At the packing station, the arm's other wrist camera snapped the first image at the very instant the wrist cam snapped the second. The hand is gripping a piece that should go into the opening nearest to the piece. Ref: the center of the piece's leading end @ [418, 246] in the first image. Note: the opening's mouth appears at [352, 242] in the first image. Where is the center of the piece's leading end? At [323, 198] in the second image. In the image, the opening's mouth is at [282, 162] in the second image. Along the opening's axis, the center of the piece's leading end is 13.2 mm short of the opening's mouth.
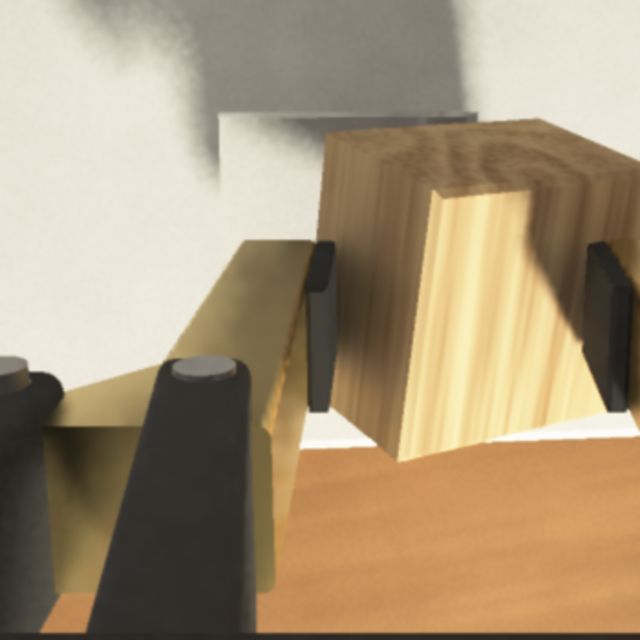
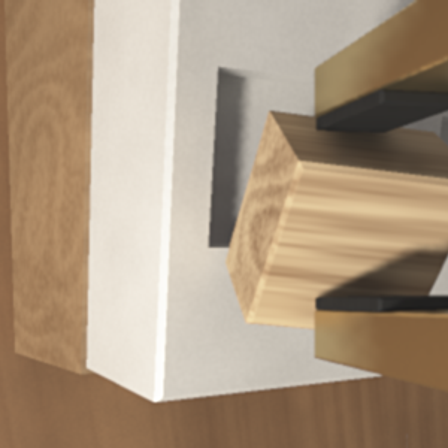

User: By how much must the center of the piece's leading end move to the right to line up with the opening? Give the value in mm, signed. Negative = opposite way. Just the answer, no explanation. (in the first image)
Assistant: -6.6
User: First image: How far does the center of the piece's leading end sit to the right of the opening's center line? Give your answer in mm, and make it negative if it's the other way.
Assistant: +6.6
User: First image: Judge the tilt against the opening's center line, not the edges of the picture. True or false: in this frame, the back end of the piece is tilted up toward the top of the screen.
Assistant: False
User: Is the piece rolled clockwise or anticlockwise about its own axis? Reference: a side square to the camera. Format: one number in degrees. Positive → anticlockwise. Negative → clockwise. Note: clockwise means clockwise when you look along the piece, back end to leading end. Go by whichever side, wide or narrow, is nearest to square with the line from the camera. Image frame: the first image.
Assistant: +30
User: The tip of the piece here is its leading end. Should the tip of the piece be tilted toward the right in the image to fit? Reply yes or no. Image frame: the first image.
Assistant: yes
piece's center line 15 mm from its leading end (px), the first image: [495, 291]
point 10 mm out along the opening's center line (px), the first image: [360, 243]
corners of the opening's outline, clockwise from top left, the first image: [218, 112], [477, 111], [480, 367], [225, 375]
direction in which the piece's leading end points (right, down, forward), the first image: [-0.56, -0.37, 0.74]
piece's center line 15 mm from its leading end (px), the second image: [347, 239]
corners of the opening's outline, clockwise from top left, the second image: [217, 66], [352, 82], [337, 246], [207, 247]
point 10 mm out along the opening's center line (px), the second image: [316, 162]
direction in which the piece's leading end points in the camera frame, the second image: [-0.06, -0.63, 0.77]
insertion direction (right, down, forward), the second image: [-0.45, -0.21, 0.87]
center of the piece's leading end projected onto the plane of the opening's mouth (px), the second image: [278, 196]
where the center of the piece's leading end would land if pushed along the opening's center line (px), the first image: [403, 244]
